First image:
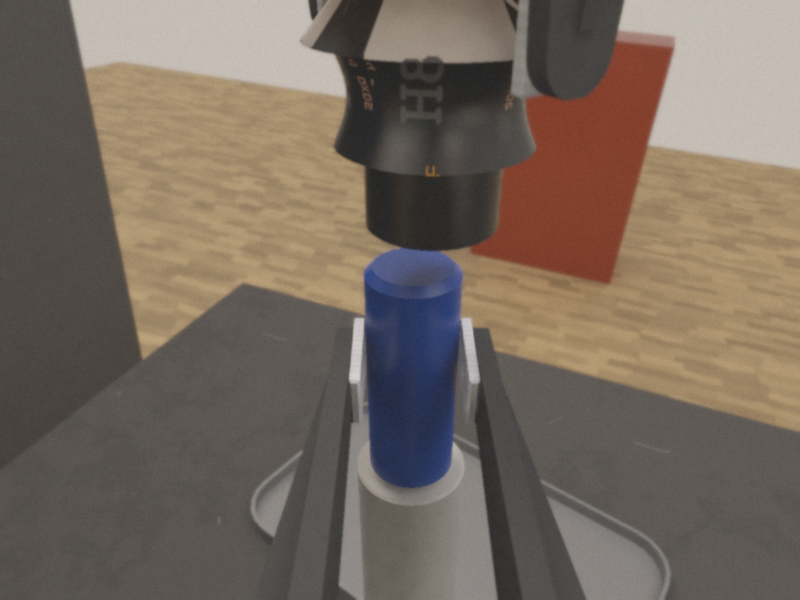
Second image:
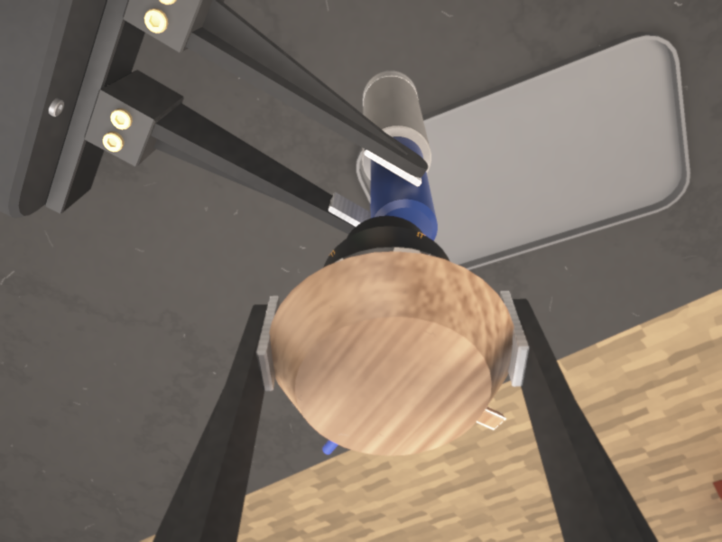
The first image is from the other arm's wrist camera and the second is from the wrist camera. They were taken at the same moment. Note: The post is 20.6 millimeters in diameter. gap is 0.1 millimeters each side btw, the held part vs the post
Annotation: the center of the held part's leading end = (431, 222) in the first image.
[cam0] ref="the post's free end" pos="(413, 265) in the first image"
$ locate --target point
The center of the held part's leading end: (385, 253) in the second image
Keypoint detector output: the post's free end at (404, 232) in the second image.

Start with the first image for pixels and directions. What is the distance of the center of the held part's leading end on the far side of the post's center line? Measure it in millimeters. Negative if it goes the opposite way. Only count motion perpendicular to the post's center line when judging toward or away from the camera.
-5

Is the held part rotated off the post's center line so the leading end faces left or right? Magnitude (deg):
0°

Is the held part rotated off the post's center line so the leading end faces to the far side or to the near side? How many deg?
0°

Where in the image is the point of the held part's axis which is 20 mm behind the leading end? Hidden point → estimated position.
(434, 114)

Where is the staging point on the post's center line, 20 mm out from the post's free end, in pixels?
(414, 171)

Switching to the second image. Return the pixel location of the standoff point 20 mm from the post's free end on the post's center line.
(408, 268)

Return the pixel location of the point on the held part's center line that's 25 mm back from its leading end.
(388, 306)

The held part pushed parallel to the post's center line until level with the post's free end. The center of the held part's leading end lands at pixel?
(384, 232)

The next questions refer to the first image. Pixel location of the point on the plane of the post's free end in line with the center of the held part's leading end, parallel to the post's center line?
(429, 277)
